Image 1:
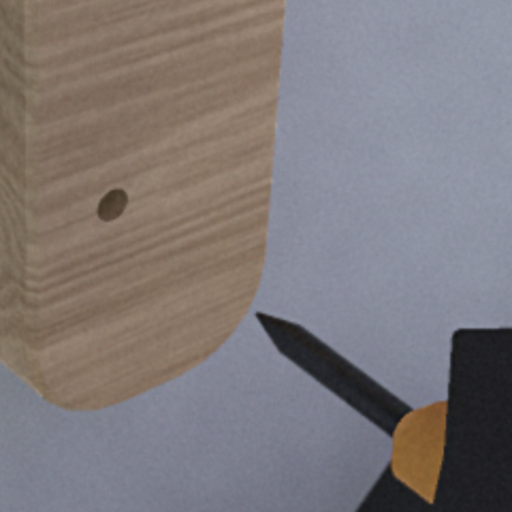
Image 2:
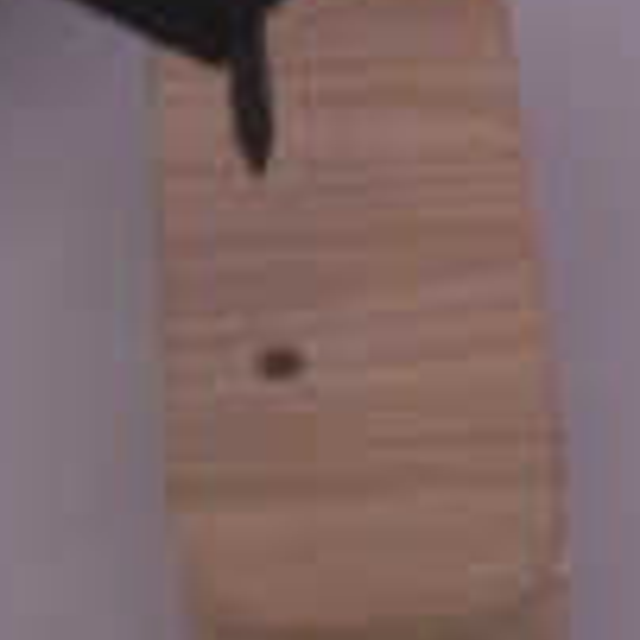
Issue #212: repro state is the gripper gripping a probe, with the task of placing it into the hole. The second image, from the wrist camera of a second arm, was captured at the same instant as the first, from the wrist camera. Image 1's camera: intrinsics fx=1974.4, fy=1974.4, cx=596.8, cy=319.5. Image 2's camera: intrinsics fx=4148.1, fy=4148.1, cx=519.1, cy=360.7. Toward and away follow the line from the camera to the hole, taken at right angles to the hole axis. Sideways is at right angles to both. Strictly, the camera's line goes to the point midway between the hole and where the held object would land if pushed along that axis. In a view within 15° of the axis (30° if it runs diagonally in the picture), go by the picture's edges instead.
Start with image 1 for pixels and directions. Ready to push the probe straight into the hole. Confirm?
Yes. It's lined up and straight, so guide it straight in.
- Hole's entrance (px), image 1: (112, 205)
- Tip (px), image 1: (256, 313)
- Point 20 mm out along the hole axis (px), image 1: (268, 322)
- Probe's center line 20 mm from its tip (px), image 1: (431, 445)
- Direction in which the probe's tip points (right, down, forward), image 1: [-0.73, -0.49, 0.47]
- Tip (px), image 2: (259, 178)
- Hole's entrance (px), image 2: (279, 363)
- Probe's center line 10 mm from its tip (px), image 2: (247, 69)
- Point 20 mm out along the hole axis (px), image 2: (257, 163)
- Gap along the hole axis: 18.6 mm
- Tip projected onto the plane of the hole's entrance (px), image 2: (279, 363)
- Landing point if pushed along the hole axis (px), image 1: (112, 205)
